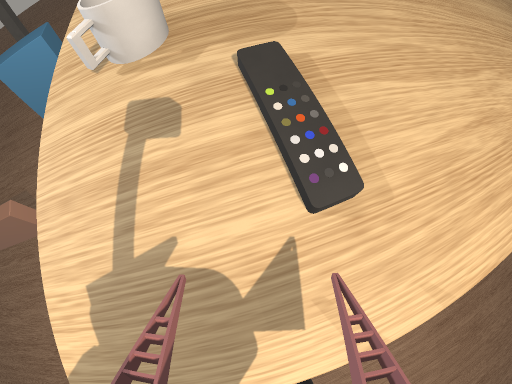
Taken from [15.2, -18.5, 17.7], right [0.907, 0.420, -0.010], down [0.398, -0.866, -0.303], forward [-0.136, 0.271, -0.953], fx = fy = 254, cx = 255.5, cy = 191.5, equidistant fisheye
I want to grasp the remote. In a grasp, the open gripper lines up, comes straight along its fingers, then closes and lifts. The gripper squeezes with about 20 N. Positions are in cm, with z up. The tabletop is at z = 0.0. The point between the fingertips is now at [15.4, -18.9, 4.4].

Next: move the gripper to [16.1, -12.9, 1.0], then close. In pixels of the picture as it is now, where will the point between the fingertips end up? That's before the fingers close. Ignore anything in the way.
[304, 199]

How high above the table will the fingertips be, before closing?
1.0 cm

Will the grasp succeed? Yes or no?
No

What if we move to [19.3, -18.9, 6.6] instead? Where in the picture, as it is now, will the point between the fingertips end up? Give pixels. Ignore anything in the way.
[340, 313]

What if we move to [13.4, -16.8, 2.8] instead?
[242, 231]
